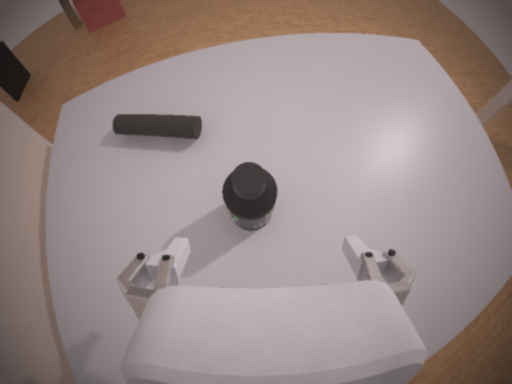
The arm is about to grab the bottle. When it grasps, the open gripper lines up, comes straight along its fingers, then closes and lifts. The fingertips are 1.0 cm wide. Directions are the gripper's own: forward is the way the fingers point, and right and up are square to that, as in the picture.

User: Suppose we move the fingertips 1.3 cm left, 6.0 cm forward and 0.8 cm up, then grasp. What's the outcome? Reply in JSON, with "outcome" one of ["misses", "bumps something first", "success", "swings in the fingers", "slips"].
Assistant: {"outcome": "slips"}

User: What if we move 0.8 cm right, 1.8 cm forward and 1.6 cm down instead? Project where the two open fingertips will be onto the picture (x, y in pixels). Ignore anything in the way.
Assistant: [210, 250] and [341, 247]

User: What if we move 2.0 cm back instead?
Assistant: [180, 266] and [354, 263]
